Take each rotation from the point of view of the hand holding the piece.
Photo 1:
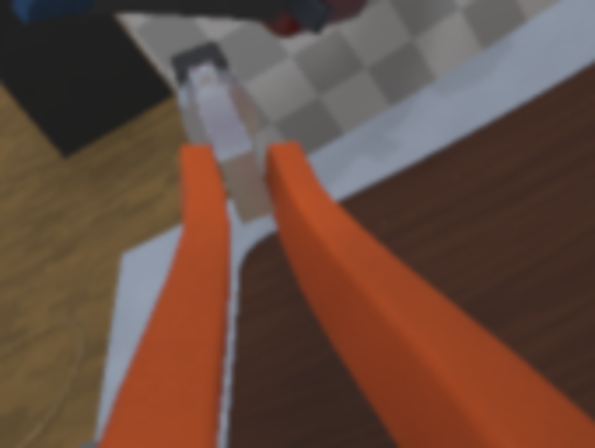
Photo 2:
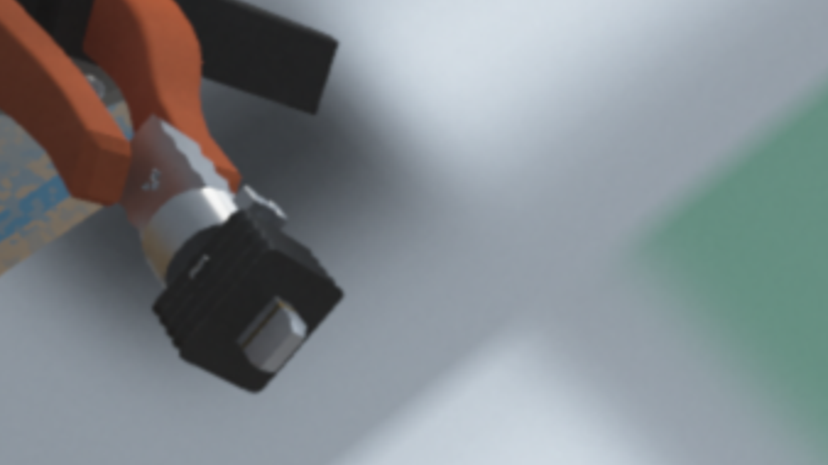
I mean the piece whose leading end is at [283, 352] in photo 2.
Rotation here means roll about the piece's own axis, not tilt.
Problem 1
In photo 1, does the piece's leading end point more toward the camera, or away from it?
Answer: Away
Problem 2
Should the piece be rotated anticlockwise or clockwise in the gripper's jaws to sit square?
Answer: Clockwise
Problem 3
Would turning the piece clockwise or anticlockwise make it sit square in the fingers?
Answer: Clockwise
